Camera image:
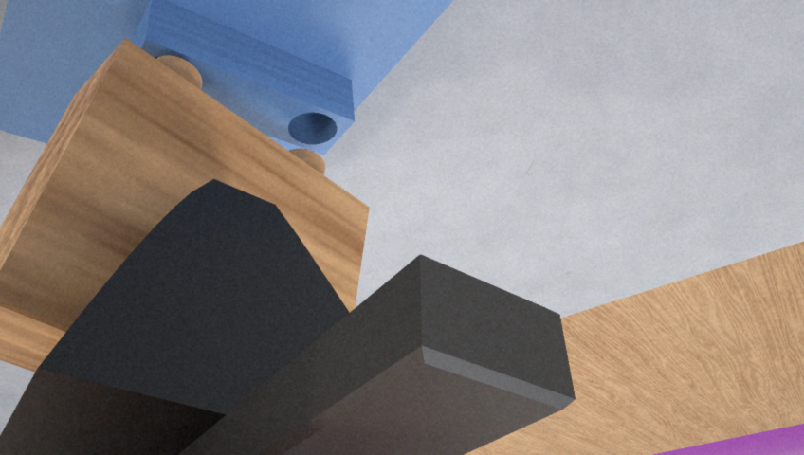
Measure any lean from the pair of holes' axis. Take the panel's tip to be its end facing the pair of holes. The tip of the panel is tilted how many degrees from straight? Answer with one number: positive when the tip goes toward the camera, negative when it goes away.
-1.8°

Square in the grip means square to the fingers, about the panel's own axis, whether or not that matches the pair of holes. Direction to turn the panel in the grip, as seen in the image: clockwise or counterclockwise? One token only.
counterclockwise

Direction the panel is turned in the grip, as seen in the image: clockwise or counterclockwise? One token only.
clockwise

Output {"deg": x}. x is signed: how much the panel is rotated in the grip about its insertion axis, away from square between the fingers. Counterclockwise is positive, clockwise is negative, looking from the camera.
{"deg": -12.1}

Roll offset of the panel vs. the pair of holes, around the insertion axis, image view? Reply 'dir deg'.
cw 11.1

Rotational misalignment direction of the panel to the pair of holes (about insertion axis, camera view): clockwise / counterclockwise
clockwise

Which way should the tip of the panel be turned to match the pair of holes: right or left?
Left

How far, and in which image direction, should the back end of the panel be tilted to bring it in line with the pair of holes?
11.2° to the right
